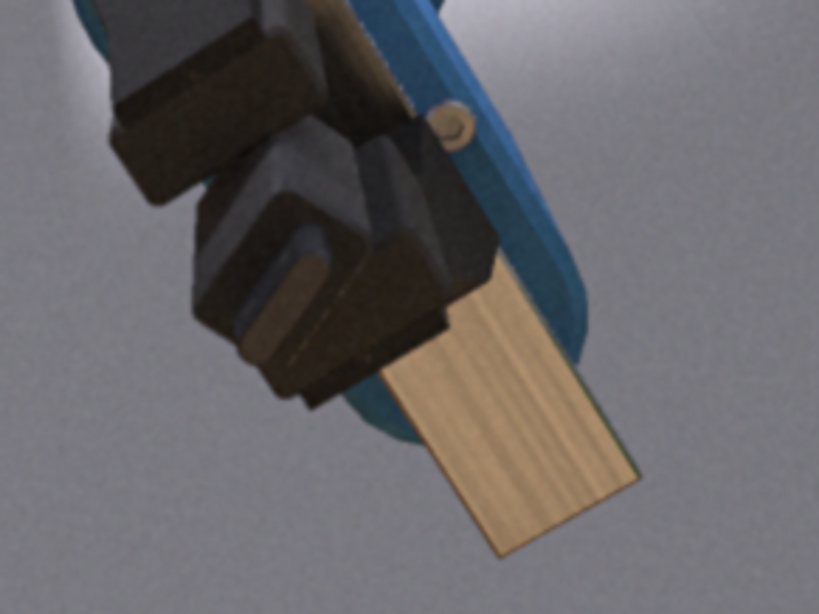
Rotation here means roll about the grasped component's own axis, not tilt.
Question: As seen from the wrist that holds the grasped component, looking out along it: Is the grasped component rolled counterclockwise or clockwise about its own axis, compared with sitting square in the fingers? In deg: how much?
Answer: 23° clockwise
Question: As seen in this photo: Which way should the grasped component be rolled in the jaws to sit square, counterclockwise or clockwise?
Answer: Clockwise
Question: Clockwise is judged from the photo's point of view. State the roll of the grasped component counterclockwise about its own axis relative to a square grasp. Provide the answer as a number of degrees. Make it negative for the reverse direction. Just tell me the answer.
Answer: +23
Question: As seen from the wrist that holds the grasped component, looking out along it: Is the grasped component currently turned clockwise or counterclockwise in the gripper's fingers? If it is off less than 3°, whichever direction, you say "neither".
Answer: Clockwise
